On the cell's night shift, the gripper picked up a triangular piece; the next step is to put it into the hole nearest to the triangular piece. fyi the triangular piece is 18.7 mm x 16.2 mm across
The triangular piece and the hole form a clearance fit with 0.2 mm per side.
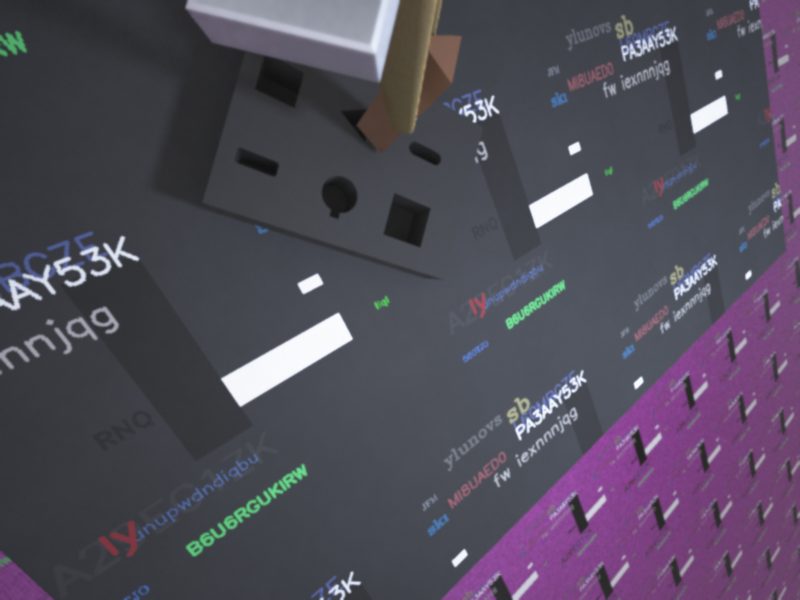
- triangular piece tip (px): (375, 133)
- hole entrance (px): (360, 120)
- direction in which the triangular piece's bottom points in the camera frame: [-0.44, -0.02, 0.90]
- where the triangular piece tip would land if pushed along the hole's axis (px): (374, 135)
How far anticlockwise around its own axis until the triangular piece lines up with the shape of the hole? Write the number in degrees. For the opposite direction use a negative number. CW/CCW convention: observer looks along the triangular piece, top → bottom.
-1.8
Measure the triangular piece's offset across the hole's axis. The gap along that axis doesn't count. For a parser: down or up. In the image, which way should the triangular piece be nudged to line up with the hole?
up
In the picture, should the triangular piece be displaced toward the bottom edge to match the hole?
No
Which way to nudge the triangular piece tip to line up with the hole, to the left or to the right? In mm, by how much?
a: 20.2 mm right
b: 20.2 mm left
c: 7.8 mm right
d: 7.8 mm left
d
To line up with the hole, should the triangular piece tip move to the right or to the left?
left
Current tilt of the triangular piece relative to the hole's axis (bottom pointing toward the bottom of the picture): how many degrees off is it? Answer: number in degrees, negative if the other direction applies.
3.4
